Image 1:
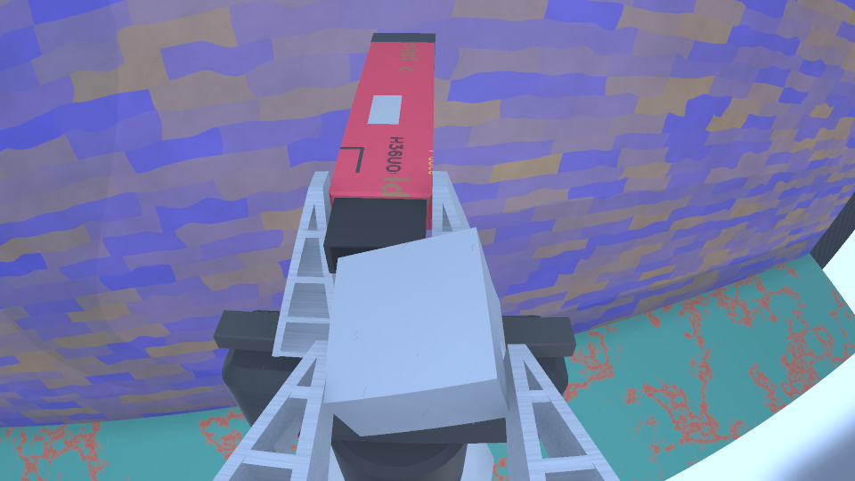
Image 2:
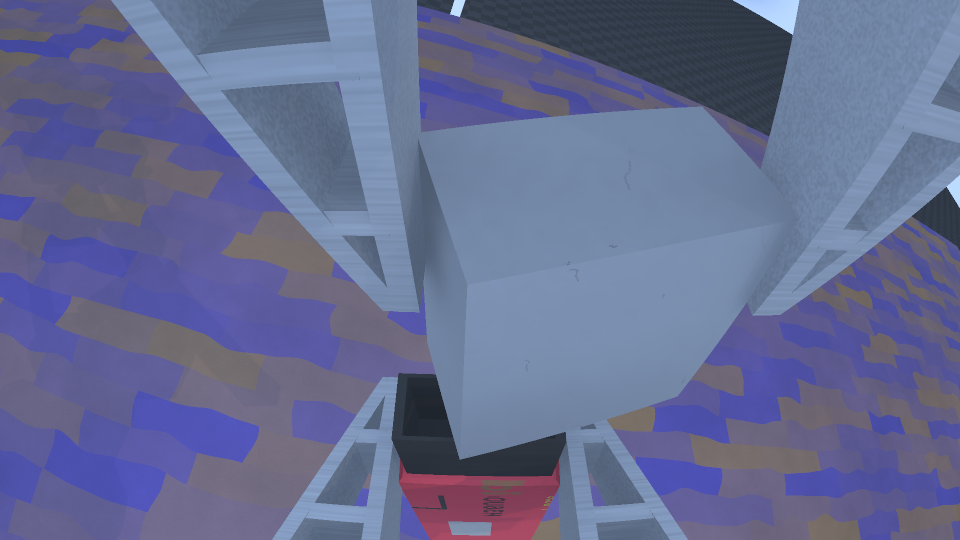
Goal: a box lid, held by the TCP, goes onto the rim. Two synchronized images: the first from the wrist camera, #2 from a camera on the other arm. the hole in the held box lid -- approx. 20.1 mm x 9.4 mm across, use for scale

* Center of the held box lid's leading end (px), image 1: (416, 267)
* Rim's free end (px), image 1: (375, 261)
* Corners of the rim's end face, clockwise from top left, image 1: (323, 245), (425, 248), (424, 276), (329, 273)
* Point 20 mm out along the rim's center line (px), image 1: (364, 353)
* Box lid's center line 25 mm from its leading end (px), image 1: (419, 395)
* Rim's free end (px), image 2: (479, 407)
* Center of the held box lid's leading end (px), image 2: (553, 372)
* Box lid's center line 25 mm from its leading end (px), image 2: (608, 201)
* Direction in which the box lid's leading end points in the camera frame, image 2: [-0.05, 0.64, 0.77]
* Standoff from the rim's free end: 3.5 mm
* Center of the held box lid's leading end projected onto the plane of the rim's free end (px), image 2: (549, 386)
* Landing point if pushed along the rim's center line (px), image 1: (417, 253)

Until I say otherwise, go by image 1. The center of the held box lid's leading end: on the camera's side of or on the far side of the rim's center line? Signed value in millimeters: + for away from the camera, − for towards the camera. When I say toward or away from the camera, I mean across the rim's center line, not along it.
-3.3

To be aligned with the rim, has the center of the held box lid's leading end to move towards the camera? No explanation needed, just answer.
No

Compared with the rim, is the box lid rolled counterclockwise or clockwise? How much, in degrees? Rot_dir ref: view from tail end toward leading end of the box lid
Counterclockwise, 17 degrees

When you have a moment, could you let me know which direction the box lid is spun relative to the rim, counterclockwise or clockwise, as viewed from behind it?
Counterclockwise

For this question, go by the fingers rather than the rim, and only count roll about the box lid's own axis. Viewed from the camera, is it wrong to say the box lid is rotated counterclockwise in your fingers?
No

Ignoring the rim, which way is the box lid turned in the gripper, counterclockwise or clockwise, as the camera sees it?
It's turned counterclockwise in the gripper.

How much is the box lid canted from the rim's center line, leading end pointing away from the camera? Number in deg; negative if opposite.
1

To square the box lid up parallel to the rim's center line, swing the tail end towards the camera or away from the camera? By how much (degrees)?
Away, 1 degree

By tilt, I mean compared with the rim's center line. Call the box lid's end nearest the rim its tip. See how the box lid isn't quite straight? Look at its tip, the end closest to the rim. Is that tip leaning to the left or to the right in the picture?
Left

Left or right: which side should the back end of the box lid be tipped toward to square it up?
Left

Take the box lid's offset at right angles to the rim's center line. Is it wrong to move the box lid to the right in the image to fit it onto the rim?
Yes

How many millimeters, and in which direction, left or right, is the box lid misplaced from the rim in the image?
7.7 mm, right
